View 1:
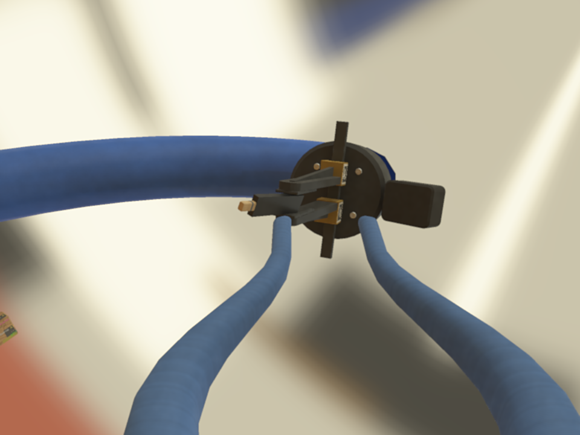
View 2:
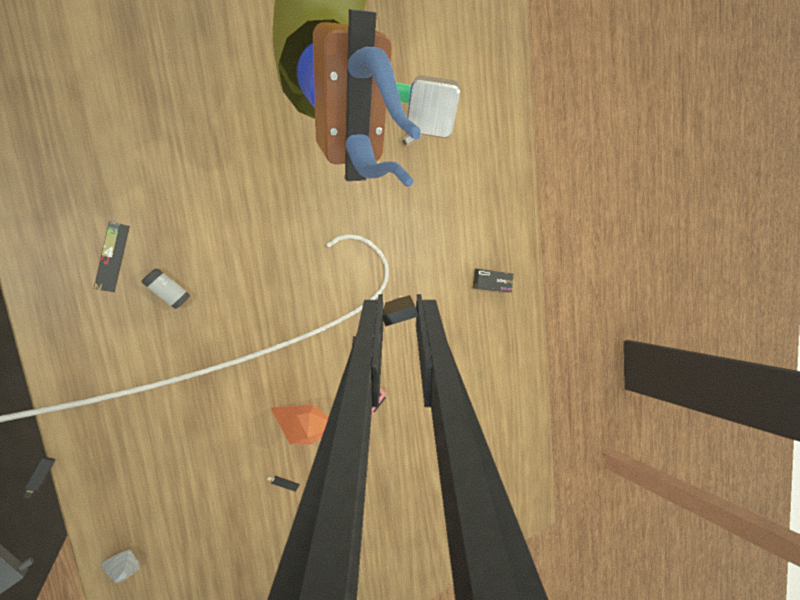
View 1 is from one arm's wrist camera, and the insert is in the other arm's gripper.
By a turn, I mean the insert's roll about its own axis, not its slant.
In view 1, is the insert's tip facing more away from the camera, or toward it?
toward
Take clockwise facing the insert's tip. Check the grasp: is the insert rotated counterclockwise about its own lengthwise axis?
no
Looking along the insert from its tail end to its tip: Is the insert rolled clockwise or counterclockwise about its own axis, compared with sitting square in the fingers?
counterclockwise
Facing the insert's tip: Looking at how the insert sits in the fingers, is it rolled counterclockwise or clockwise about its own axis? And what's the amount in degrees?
17° clockwise
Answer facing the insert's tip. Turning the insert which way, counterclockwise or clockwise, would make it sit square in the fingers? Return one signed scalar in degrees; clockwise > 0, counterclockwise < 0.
-17
